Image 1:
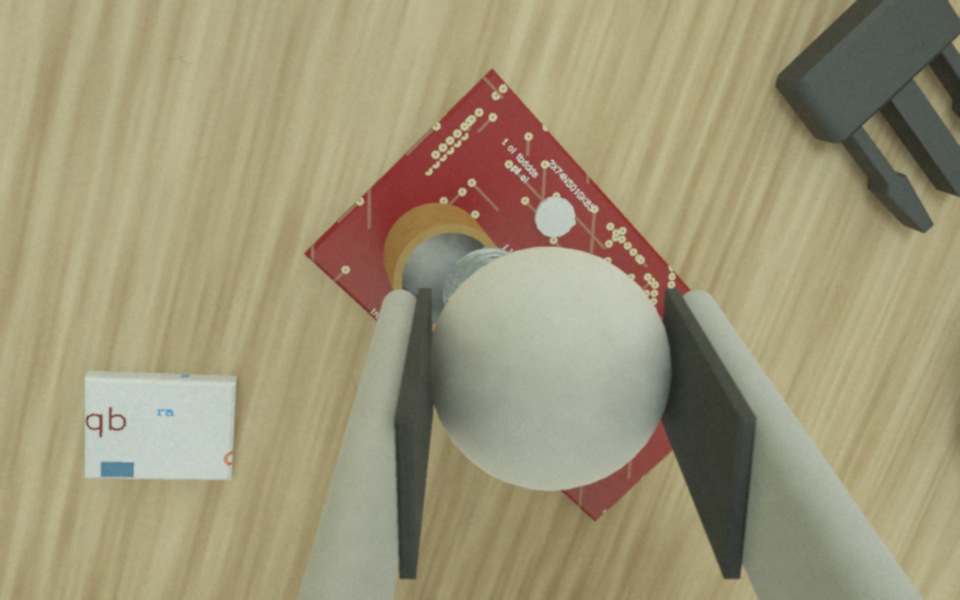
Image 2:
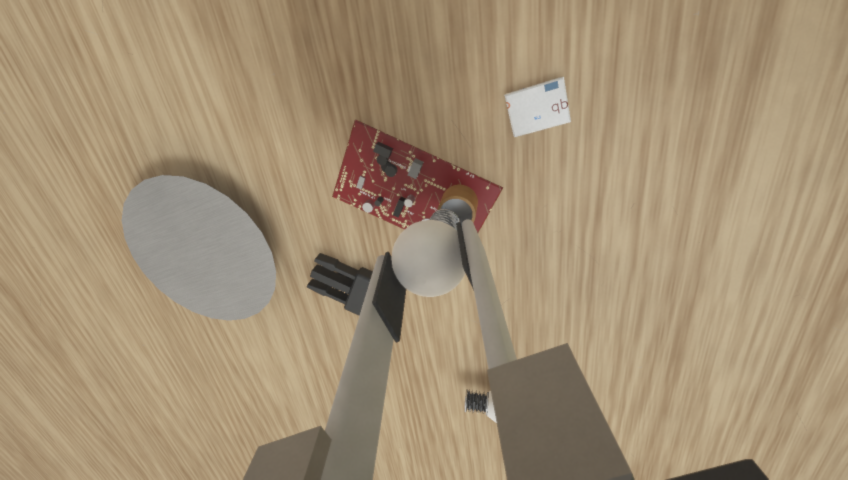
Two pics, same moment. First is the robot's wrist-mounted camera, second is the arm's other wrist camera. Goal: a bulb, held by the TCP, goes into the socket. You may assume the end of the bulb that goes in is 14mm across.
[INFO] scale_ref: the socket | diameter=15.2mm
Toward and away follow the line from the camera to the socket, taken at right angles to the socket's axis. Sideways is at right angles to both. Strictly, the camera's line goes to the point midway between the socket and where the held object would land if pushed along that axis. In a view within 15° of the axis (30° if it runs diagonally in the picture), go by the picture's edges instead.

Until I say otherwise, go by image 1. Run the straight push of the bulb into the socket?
Not yet. Swing the bulb's back end 2° left, pivoting on its leading end. Shift the bulb 3.8 mm left and 2.4 mm to the near side. Then guide it straight in.
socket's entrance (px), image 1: (450, 279)
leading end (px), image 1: (485, 290)
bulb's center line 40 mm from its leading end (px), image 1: (571, 395)
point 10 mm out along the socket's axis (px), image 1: (461, 299)
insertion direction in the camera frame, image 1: [-0.19, -0.31, 0.93]
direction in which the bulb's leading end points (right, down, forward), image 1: [-0.24, -0.31, 0.92]
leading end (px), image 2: (445, 222)
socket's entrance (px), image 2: (456, 214)
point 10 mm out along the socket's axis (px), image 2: (453, 223)
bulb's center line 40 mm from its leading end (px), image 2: (424, 270)
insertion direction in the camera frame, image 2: [0.19, -0.47, 0.86]
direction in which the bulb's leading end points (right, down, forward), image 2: [0.23, -0.48, 0.85]
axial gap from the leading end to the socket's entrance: 5.7 mm
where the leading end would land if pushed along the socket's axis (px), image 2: (447, 216)
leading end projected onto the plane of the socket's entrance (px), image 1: (478, 279)
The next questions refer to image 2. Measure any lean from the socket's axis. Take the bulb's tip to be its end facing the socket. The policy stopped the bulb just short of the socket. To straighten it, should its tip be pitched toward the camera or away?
Its tip should be pitched away from the camera.
